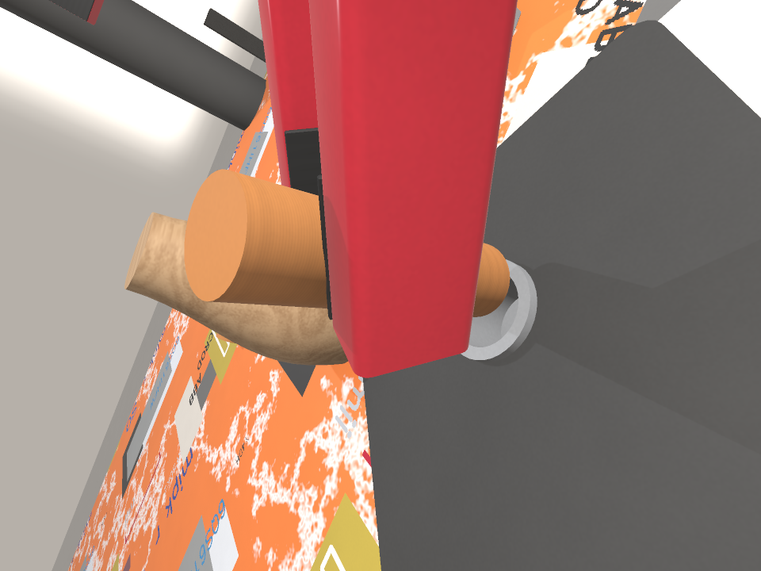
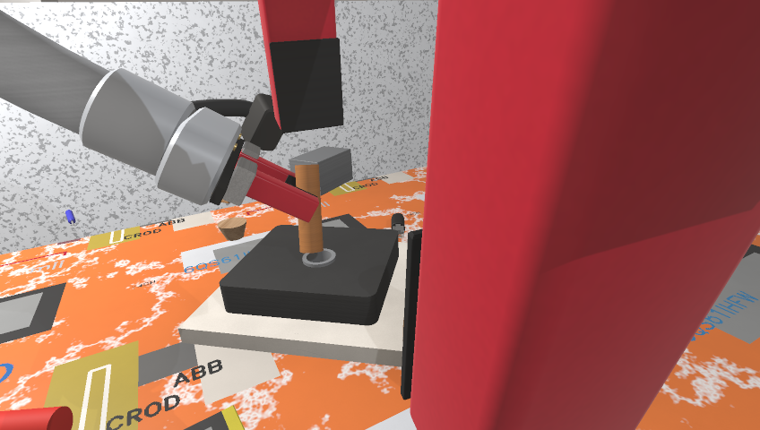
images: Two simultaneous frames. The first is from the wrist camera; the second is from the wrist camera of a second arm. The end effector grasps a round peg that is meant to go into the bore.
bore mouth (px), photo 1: [484, 308]
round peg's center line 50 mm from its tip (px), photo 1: [302, 250]
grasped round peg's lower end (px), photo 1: [475, 279]

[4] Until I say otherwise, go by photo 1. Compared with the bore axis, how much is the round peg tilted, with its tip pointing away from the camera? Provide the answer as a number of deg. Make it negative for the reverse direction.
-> 14
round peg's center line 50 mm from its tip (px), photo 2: [307, 184]
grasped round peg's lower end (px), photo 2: [311, 250]
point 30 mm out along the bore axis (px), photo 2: [314, 220]
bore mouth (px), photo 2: [319, 256]

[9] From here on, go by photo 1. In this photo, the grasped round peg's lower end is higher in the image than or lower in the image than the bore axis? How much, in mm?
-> higher, 5.3 mm

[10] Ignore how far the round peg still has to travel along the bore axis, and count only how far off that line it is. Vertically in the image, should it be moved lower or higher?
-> Lower
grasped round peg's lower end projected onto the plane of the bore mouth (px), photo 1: [493, 287]
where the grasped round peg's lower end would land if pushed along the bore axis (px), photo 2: [312, 258]
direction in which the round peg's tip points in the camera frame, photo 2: [0.04, 0.99, 0.11]
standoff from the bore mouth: 6.4 mm

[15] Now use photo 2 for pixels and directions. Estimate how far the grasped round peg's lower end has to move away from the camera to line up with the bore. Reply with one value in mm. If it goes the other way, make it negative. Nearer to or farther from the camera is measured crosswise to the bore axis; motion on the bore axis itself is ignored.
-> 1.8

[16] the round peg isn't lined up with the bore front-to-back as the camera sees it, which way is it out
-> forward, toward the camera
